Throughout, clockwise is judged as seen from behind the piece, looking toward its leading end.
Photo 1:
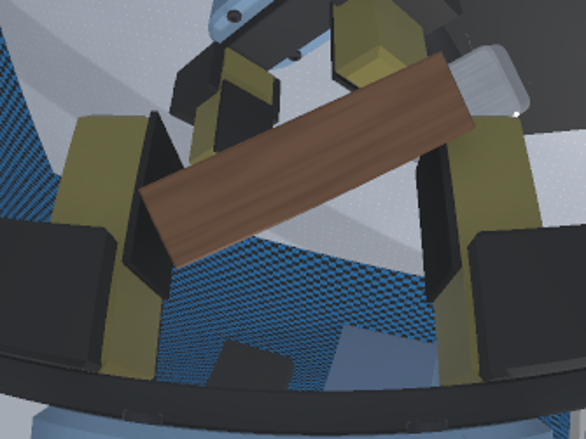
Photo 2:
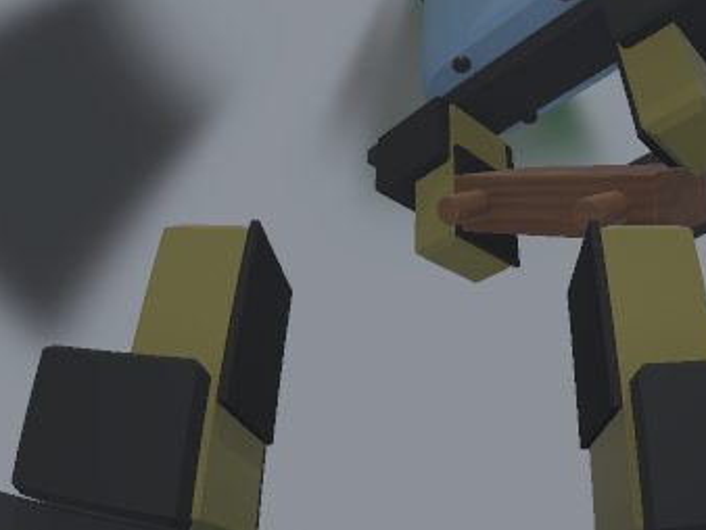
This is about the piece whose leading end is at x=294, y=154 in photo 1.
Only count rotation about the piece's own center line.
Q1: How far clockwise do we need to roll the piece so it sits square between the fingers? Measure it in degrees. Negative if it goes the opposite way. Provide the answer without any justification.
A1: +25

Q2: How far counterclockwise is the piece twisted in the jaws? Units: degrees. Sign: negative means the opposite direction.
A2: +25
